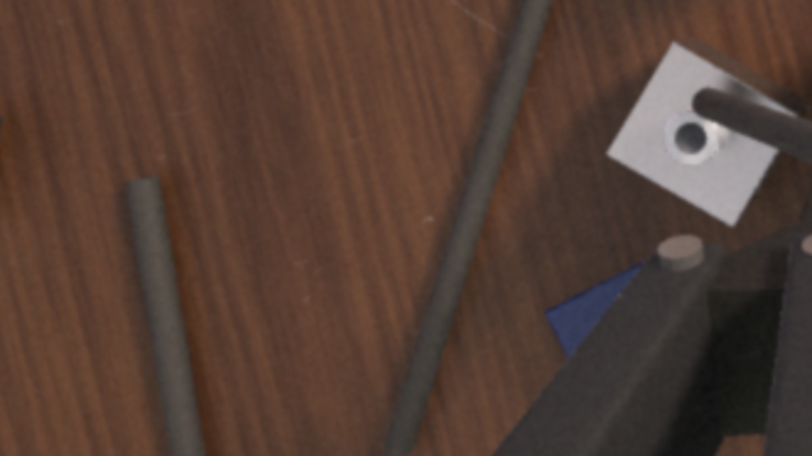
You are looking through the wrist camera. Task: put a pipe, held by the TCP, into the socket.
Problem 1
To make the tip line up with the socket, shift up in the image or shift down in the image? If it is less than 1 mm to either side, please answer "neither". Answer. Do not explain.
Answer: Down
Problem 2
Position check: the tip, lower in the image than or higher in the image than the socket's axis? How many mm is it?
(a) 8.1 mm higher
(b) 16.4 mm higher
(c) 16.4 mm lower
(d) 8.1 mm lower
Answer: a
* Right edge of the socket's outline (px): x=707, y=138
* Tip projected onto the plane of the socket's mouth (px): x=710, y=101
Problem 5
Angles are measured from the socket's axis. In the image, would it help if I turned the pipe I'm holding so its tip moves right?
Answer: Yes
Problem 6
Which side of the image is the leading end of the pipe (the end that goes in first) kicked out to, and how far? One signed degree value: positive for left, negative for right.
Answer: 30°
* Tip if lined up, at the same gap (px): x=687, y=140
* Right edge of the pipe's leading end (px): x=721, y=101
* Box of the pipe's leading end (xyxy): [691, 87, 721, 118]
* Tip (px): x=706, y=102
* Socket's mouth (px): x=690, y=138
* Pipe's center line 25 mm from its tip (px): x=747, y=118
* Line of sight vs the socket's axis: 15°
